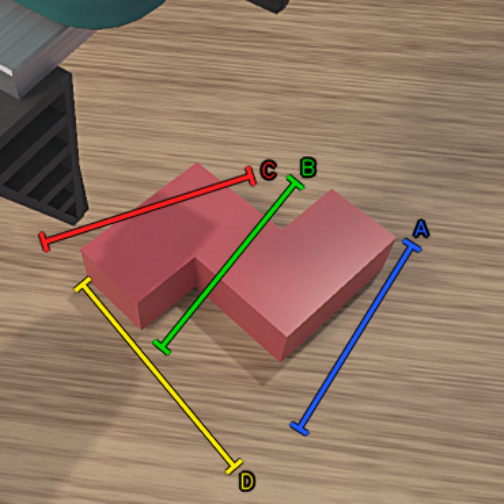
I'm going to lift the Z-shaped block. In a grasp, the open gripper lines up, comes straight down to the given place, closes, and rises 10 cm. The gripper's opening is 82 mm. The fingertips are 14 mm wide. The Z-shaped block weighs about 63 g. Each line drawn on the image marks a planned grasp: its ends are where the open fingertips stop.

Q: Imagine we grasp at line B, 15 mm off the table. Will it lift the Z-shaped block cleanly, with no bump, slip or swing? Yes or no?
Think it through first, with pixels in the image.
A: Open fingertips: (161, 347) and (295, 182)
Way in: clear.
The fingers overlap it by 4 mm from their tips.
Width at the pads: 31 mm
Once gripped, the pads press on it about 10° from head-on.
Weight: about 63 g
Center of mass: (237, 258), 1 mm horizontally from the middle of where it's gripped
The pads can hold that.
Answer: Yes
